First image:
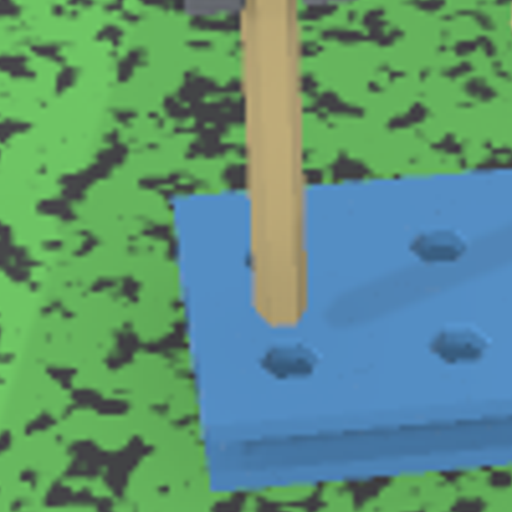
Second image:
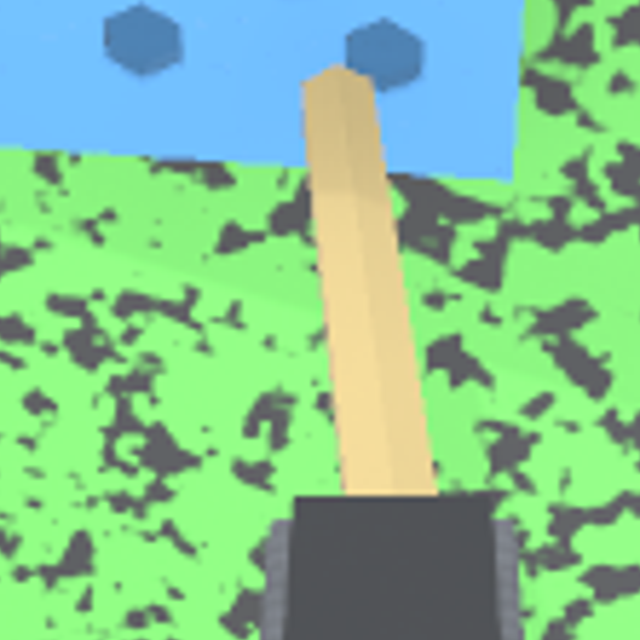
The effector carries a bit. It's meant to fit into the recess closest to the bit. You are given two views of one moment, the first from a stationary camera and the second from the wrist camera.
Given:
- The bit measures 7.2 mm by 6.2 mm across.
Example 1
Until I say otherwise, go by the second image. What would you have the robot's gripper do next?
Tilt the bit's rear end 10 degrees left, pivoting on its tip. Shift the bit 3.5 mm right and 0.9 mm to the near side. Then guide it straight in.
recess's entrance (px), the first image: (290, 358)
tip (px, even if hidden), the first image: (281, 310)
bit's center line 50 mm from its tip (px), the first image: (270, 47)
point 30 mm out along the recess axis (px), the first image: (279, 181)
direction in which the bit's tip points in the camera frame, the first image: [-0.07, 0.55, 0.83]
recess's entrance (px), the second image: (382, 58)
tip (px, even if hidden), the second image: (336, 95)
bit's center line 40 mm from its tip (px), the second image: (376, 401)
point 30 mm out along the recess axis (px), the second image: (351, 264)
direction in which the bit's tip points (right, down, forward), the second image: [-0.10, -0.47, 0.88]
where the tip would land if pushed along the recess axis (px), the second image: (342, 60)
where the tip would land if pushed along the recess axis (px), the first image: (283, 342)
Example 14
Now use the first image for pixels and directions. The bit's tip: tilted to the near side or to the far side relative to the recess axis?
far side
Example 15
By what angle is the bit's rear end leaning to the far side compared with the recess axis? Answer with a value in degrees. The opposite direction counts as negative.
-10
